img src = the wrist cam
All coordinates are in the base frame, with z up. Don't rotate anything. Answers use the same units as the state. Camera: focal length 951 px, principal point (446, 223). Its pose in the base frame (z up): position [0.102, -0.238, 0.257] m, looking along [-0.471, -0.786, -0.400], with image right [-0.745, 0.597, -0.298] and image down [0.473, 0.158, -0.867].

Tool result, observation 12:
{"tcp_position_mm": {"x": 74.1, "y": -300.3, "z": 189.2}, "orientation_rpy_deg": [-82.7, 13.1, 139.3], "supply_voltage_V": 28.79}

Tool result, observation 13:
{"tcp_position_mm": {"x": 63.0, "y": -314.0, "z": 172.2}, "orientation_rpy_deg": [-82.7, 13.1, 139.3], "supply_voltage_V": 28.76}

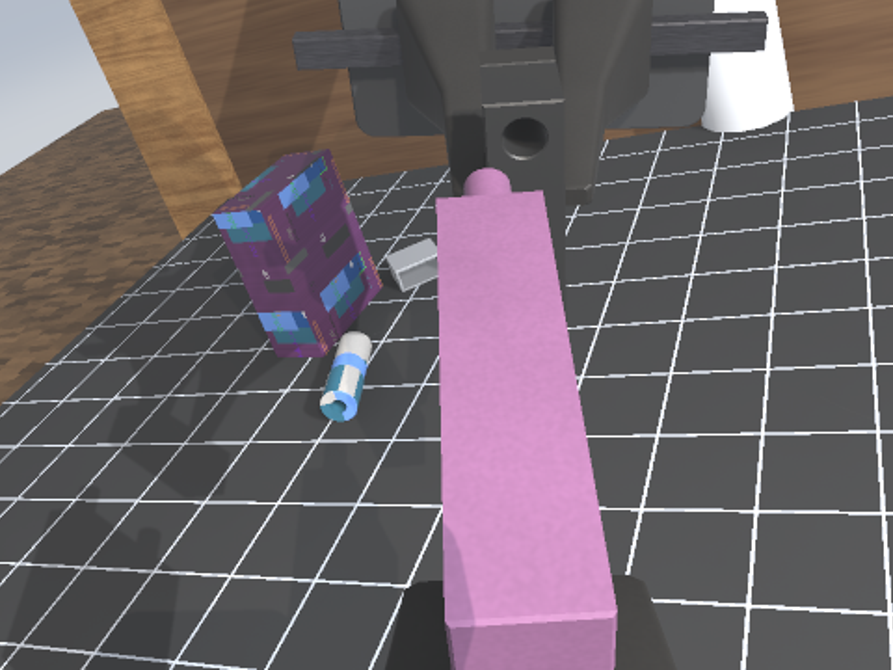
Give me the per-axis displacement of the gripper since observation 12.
{"x": -11.1, "y": -13.7, "z": -17.0}

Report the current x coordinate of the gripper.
63.0
